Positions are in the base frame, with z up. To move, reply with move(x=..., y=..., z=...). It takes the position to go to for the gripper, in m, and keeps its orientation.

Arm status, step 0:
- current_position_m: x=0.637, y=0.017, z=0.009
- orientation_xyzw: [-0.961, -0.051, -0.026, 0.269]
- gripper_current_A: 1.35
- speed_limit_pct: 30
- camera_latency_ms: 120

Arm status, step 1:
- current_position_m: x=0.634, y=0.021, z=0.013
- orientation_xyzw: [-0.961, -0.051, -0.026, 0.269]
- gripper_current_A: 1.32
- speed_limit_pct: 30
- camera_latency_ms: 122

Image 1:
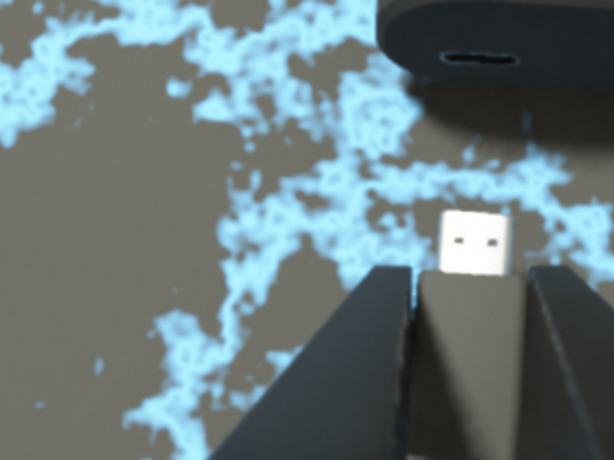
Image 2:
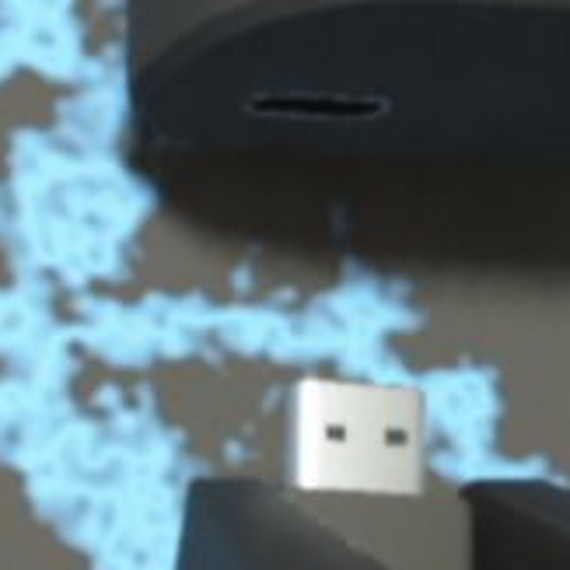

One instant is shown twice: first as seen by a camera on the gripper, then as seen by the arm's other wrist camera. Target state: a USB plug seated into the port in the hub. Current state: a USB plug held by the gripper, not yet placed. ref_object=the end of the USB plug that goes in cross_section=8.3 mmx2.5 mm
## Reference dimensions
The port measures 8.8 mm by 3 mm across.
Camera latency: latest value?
122 ms
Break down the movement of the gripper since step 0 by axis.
x=-0.003, y=0.004, z=0.004
